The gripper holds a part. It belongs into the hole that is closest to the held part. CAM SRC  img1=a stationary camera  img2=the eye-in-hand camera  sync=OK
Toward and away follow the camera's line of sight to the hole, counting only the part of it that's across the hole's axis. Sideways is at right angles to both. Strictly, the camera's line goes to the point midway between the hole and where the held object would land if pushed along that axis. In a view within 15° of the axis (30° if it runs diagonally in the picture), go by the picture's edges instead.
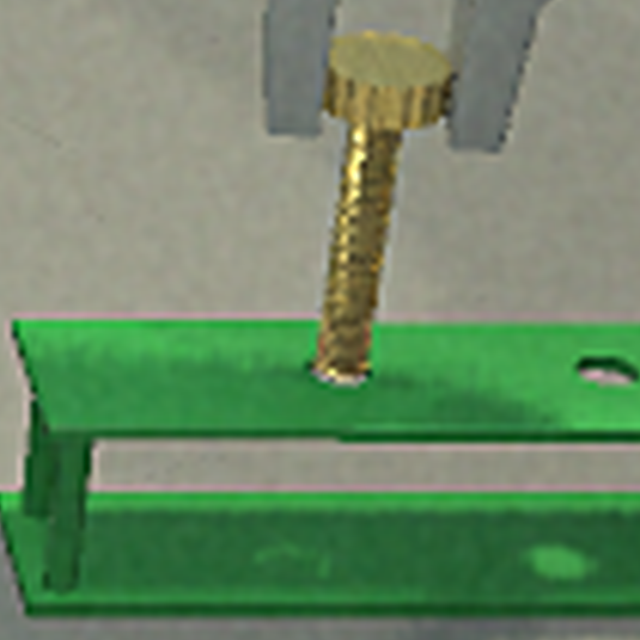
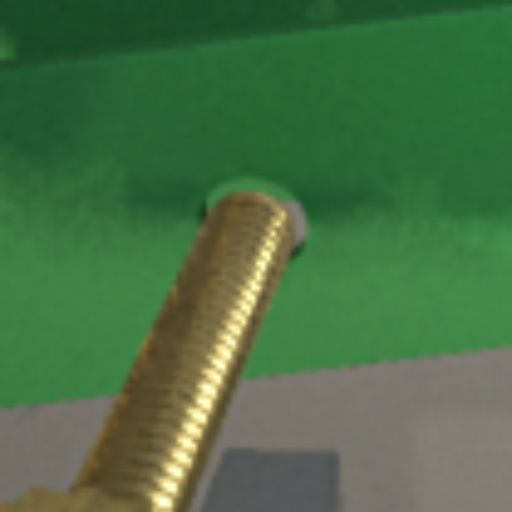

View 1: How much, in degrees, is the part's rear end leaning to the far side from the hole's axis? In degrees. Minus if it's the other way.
0
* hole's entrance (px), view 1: [339, 369]
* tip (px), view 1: [340, 367]
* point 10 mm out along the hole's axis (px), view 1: [349, 306]
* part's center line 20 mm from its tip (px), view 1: [359, 241]
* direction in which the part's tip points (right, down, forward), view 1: [-0.07, 0.80, 0.59]
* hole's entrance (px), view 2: [252, 226]
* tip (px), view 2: [251, 229]
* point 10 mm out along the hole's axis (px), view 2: [220, 298]
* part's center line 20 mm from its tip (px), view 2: [181, 385]
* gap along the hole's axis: 0.2 mm
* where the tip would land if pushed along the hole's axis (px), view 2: [252, 228]
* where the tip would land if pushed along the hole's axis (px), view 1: [339, 368]
